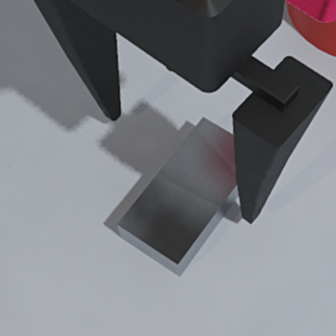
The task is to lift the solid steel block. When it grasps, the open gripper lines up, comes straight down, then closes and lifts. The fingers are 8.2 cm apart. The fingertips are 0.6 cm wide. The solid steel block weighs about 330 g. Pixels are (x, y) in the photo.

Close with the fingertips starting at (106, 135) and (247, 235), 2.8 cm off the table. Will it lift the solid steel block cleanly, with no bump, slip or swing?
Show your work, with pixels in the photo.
Way in: clear.
Between the pads: nothing. They close 1.0 cm short of it.
Answer: No
